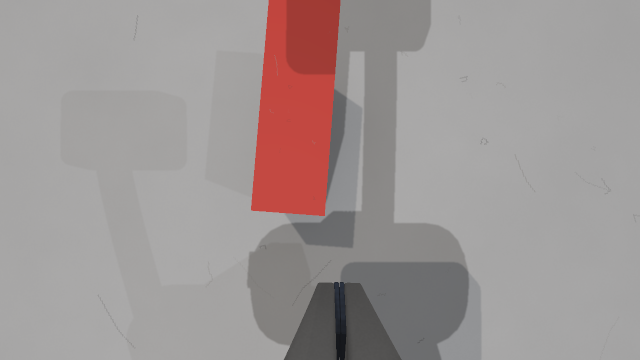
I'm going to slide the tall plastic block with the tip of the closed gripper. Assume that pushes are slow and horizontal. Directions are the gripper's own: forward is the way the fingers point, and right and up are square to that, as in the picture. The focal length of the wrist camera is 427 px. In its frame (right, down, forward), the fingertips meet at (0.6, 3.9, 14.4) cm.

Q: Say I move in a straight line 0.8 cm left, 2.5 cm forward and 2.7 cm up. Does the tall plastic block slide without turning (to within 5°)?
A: Yes
